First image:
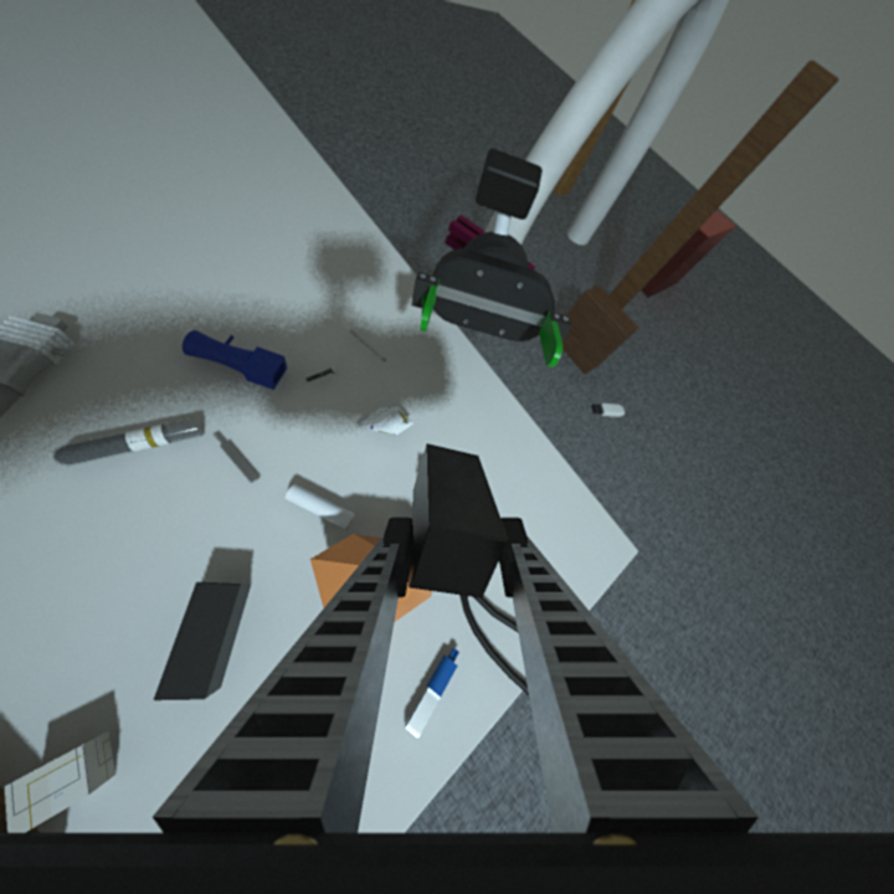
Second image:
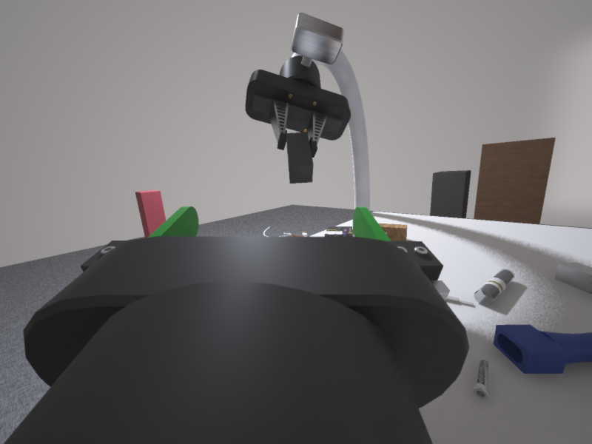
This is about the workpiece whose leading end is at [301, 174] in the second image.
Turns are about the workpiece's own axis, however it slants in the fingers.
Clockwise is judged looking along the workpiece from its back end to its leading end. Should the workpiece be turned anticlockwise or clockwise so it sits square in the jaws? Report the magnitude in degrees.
17° anticlockwise
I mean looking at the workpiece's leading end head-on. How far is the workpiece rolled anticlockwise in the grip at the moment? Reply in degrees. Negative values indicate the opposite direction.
17
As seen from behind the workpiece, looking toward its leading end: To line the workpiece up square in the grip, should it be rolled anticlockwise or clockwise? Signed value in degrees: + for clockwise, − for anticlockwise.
-17
